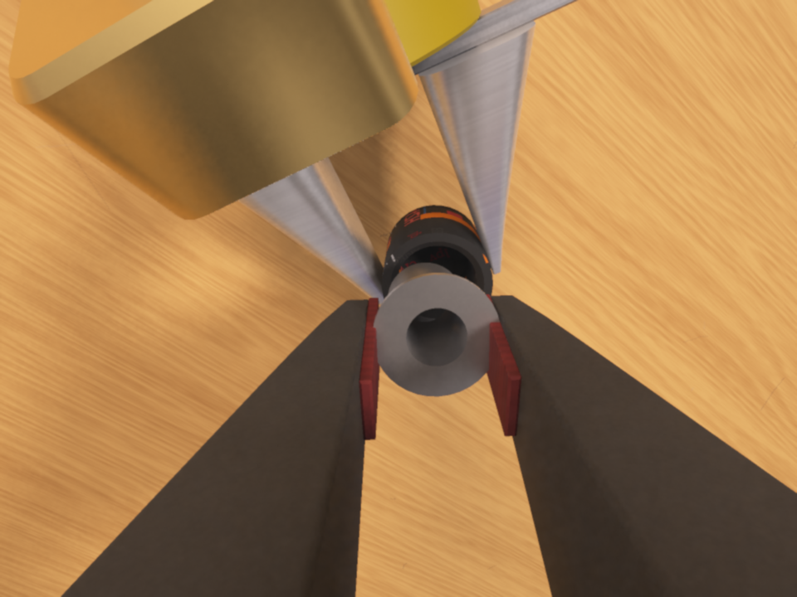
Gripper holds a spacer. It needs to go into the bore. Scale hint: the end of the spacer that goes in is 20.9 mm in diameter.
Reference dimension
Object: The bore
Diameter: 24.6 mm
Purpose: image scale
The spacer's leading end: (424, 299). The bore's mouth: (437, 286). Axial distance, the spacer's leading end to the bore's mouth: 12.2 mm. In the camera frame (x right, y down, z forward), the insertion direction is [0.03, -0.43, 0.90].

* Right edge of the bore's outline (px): (477, 283)

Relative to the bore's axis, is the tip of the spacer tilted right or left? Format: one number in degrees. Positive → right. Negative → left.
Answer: -4

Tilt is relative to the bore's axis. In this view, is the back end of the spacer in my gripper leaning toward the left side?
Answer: No

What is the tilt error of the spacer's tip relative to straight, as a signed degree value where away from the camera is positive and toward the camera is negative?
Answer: +10°

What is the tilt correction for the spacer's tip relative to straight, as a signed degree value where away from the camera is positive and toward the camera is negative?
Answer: -10°
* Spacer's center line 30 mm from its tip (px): (435, 333)
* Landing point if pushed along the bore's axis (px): (424, 281)
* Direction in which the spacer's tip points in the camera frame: [-0.03, -0.25, 0.97]
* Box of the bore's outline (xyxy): [396, 247, 477, 321]
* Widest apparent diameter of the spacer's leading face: 74 px
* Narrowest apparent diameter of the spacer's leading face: 71 px

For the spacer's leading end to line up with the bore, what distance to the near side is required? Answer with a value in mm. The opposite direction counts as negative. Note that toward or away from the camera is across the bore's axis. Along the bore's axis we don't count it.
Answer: -1.6

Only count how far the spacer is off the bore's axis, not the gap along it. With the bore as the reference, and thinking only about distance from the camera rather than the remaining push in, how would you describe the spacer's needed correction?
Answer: Further from the camera
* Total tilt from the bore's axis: 11 degrees
